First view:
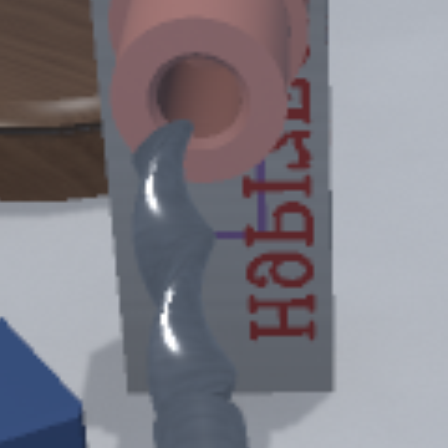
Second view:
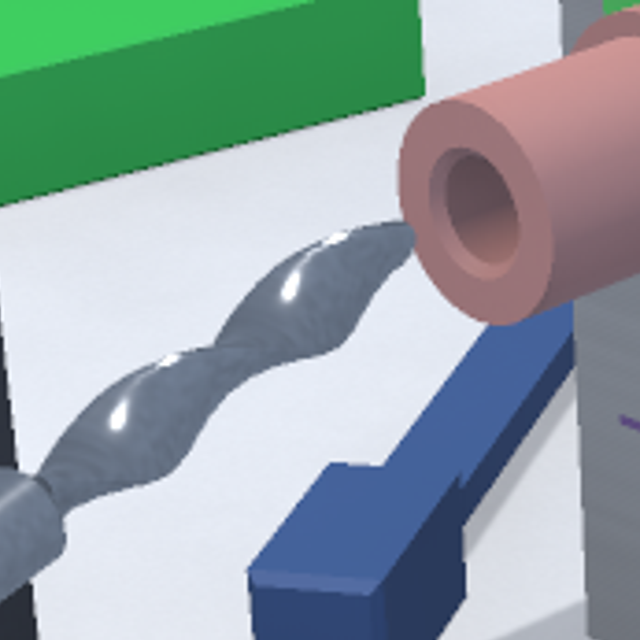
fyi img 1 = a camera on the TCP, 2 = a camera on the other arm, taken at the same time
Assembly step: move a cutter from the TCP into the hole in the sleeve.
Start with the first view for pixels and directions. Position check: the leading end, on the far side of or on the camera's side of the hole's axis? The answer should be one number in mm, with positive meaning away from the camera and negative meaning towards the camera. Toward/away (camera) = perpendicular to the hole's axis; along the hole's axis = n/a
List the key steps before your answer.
The first view: leading end at [162, 144], hole at [198, 102]
The second view: leading end at [388, 247], hole at [473, 213]
Let g be the gap along the axis, d the offset away from the first view's camera, and s the offset to the right in the first view
s ≈ -3.0 mm
In the first view it looks 4.7 mm out along the axis: 0.41 g + 0.91 d + 0.02 s = 4.7
In the second view it looks 7.2 mm out along the axis: 0.79 g + 0.38 d - 0.49 s = 7.2
Solving: g = 6.0 mm, d = 2.5 mm
Answer: 2.5
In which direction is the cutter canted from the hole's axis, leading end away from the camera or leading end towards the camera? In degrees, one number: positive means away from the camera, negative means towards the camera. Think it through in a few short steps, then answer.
If it were straight, the cutter would be seen about 26° from end-on
It's seen about 35° from end-on
Its rear end leans 35 - 26 = 9° away from the camera, so its leading end points towards the camera
Answer: -9
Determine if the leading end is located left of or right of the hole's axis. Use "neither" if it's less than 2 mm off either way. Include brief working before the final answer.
Leading end at [162, 144], hole at [198, 102]
Gap along the axis ≈ 6.0 mm
Pushed straight in, it lands at [166, 119]
Its miss has a component of 29.4 px left
Scale that way ≈ 9.87 px/mm
Offset = 29.4 / 9.87 = 3.0 mm
Answer: left
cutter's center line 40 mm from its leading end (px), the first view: [197, 414]
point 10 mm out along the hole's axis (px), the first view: [193, 144]
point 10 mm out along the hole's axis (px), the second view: [377, 249]
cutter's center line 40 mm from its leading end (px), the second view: [41, 502]
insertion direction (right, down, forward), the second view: [0.72, -0.39, 0.58]
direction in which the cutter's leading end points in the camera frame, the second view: [0.60, -0.57, 0.55]
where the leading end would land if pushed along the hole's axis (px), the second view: [445, 225]
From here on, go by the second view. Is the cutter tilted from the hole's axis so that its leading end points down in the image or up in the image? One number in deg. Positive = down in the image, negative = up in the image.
-12
